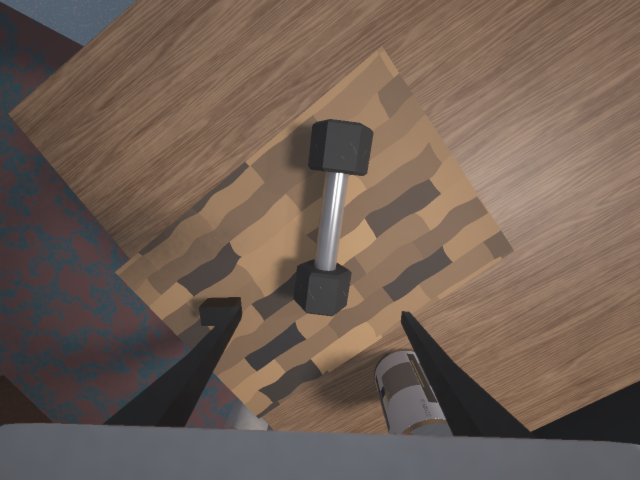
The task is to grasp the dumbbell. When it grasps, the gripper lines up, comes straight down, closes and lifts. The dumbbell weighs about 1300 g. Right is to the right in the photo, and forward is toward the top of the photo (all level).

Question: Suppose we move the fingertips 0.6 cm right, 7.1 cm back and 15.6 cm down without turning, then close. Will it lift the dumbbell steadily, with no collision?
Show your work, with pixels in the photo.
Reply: Open fingertips: [290, 303] and [365, 305]
Their height above the table: 2.7 cm
Way in: clear.
The fingers overlap it by 2.5 cm from their tips.
They meet a corner or a slope.
That's too steep for friction to hold.
Answer: No.
